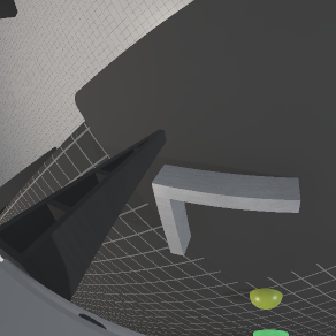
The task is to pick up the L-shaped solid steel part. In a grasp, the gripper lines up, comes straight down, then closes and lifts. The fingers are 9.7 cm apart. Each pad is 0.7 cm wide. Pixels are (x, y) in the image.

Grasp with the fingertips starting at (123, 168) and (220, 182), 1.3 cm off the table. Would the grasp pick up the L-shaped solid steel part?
No
